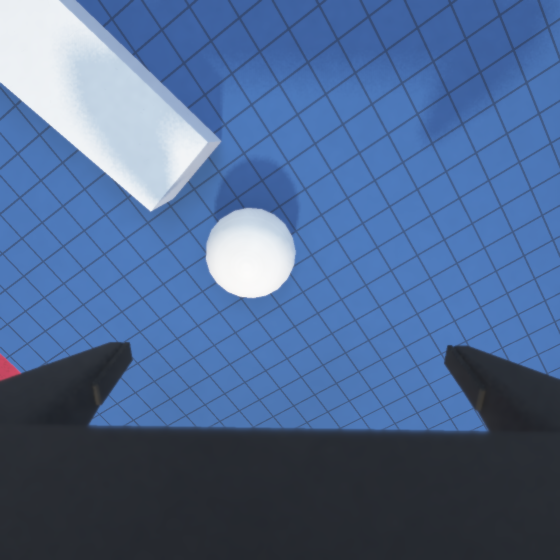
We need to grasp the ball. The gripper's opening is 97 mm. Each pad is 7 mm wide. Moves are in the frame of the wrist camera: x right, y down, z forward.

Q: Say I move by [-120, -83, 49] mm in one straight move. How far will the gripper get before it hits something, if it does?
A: About 115 mm

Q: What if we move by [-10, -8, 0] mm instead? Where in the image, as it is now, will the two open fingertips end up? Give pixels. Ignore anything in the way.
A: [101, 325] and [414, 328]

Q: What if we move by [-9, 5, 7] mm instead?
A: [111, 361] and [407, 364]

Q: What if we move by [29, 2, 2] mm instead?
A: [226, 357] and [536, 360]

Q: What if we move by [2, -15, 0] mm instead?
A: [138, 301] and [452, 303]
